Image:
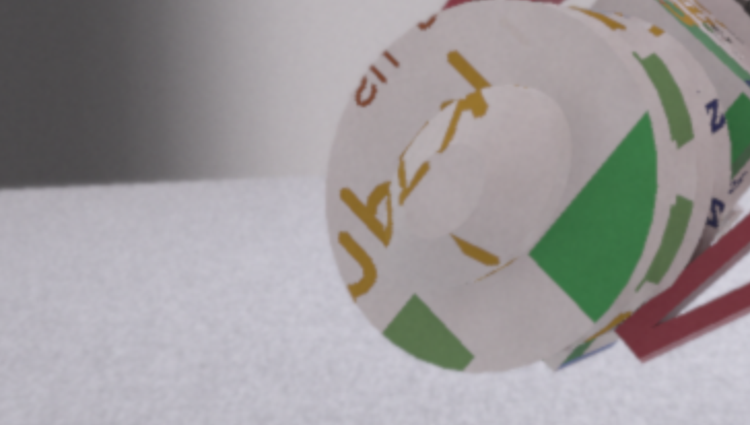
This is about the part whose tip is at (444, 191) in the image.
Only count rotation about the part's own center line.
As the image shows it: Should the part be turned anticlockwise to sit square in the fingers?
No
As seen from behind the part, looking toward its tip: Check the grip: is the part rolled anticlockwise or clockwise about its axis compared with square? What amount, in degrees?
Clockwise, 5°
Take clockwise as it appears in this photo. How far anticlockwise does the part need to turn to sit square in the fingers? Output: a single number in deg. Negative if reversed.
-5
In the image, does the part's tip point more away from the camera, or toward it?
Toward
